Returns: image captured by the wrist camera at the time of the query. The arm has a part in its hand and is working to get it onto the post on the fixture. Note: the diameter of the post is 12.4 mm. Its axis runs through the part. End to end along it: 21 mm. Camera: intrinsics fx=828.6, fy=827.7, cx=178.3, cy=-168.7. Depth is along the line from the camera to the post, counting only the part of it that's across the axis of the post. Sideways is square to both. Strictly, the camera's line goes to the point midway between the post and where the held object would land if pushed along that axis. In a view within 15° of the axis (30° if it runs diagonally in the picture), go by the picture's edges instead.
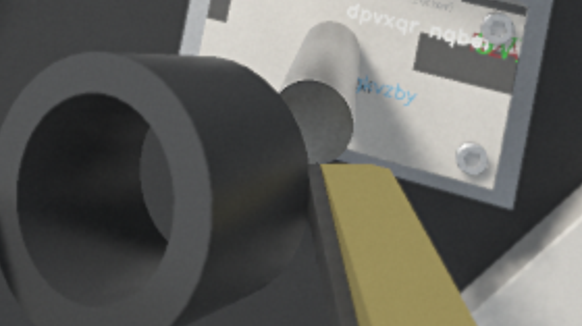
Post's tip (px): (310, 122)
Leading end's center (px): (206, 173)
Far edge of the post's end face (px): (294, 160)
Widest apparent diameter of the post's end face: 88 px
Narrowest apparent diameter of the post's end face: 81 px
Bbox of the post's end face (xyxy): [269, 80, 353, 164]
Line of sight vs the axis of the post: 15.5 deg
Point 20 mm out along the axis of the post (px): (298, 165)
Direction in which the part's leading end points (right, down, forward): [0.53, 0.24, 0.82]
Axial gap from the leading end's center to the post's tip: 0.0344 m
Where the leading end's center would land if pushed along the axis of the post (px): (251, 98)
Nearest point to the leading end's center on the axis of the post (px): (287, 207)
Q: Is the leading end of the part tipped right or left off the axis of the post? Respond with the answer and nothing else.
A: Right
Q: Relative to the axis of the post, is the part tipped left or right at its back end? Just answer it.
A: Left
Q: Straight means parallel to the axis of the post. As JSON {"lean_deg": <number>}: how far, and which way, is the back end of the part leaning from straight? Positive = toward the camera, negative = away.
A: {"lean_deg": 2.0}
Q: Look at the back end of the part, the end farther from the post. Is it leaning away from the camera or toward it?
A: Toward it
